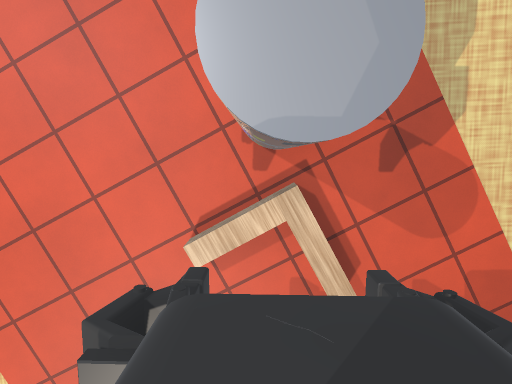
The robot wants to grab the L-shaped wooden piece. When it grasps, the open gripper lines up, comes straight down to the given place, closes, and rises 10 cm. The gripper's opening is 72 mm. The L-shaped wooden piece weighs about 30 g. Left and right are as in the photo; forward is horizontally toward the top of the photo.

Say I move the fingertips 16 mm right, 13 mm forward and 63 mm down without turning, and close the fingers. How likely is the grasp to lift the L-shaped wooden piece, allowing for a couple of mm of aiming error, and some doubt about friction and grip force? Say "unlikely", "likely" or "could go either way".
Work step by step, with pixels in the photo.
Open fingertips: [249, 226] and [358, 228]
Their height above the table: 11 mm
Way in: a finger hits the L-shaped wooden piece at [247, 217].
Answer: unlikely

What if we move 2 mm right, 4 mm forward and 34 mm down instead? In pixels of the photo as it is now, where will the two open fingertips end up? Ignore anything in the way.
[222, 253] and [348, 255]

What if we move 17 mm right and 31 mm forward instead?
[245, 220] and [406, 222]

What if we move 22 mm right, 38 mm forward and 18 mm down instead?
[256, 199] and [399, 201]

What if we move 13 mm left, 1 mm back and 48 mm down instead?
[201, 253] and [317, 255]
